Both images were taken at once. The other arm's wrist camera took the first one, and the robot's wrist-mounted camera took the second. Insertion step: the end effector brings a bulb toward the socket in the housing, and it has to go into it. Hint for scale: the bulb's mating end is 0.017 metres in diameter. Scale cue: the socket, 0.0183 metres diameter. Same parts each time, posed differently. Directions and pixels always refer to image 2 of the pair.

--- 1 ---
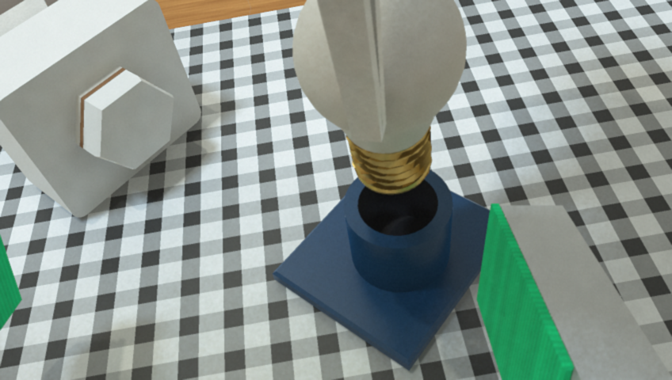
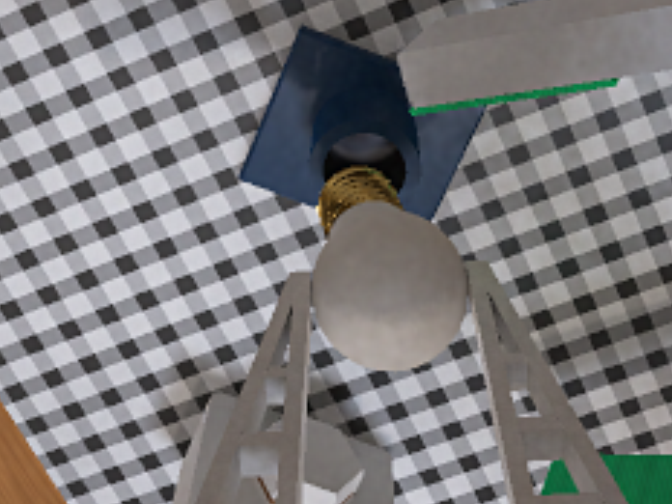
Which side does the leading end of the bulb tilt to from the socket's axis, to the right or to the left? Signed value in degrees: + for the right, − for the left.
-10.4
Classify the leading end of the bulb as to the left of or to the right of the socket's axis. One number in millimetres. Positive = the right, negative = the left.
-2
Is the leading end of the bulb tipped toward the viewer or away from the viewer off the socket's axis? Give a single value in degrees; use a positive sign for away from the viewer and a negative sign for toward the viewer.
1.3
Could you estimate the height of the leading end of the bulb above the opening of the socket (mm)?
12

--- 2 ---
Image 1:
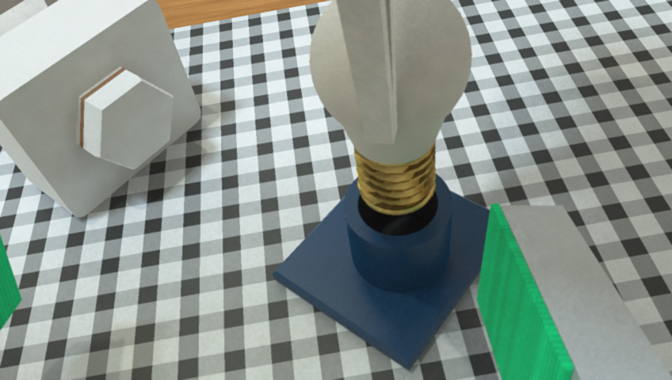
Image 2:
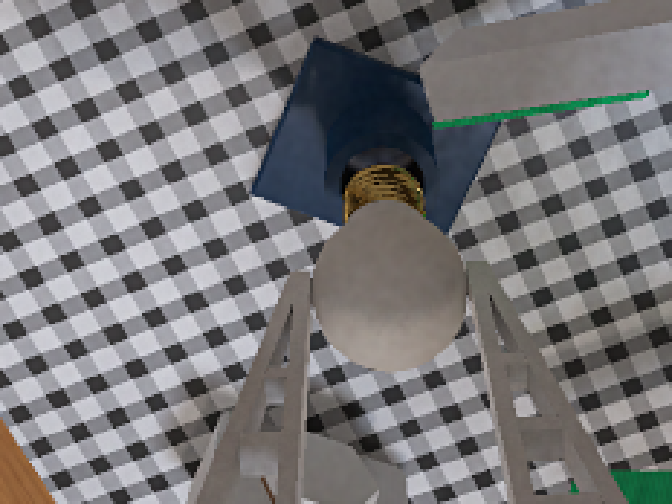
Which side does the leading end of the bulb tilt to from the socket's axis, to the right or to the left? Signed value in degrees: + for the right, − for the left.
0.0
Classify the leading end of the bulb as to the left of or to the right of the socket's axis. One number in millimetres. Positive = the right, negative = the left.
0
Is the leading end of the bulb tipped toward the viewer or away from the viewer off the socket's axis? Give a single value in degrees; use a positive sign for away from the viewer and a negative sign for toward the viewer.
0.0
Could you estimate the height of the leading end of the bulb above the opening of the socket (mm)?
6

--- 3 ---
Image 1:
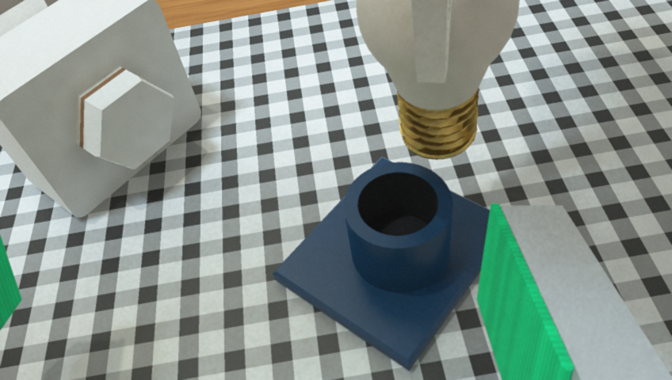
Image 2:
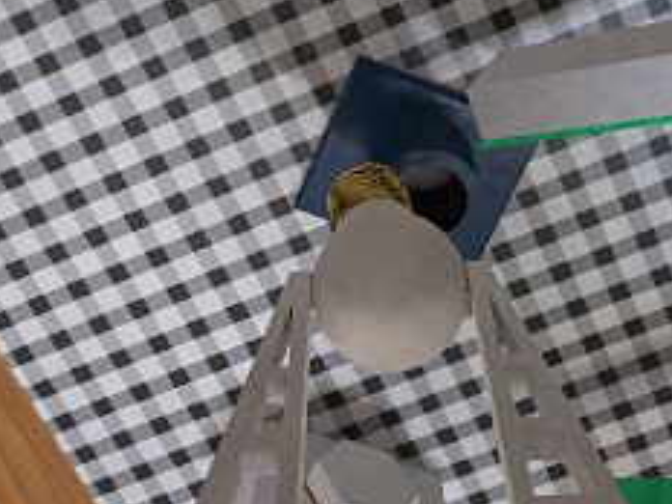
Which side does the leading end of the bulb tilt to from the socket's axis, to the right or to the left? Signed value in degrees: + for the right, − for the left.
-5.2
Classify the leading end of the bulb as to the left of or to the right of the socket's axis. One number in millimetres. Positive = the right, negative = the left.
-12
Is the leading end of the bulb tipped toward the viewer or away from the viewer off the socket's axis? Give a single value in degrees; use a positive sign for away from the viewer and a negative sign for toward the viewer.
-1.2
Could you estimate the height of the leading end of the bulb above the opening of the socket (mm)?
11

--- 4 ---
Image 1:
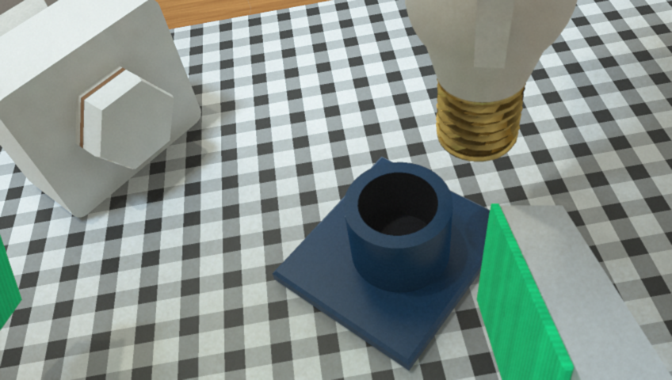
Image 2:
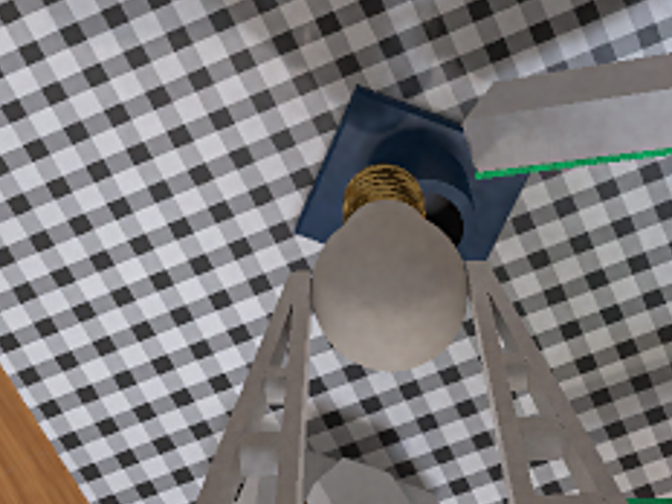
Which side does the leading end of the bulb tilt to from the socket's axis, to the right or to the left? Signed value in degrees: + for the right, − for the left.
0.1
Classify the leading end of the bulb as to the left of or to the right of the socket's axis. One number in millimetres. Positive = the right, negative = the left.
-8
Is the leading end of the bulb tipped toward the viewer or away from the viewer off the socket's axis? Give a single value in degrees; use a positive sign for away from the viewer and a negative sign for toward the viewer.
-0.3
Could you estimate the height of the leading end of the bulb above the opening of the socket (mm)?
15

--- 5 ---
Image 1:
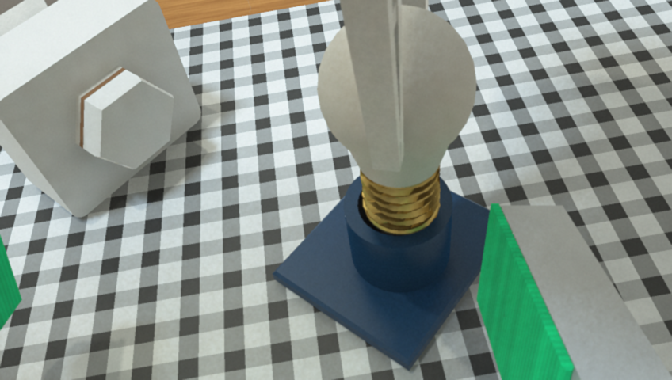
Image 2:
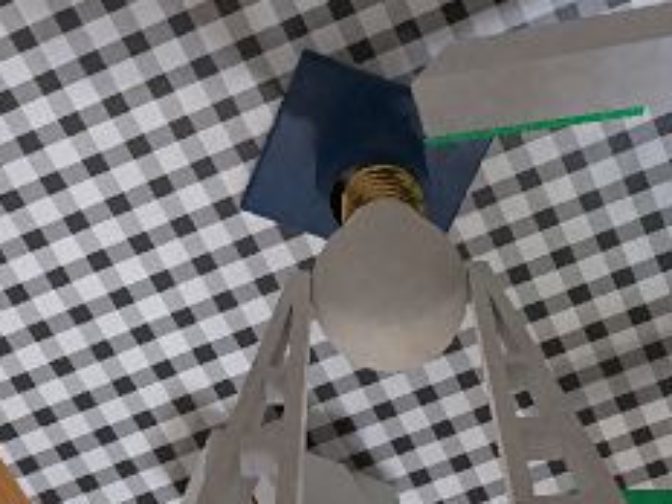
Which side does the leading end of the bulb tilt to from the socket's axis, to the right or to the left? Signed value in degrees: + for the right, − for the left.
0.0
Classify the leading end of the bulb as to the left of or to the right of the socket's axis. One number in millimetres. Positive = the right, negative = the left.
2
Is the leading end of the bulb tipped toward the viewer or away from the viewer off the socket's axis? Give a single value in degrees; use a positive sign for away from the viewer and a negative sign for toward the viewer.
0.0
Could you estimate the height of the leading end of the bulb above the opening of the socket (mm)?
1
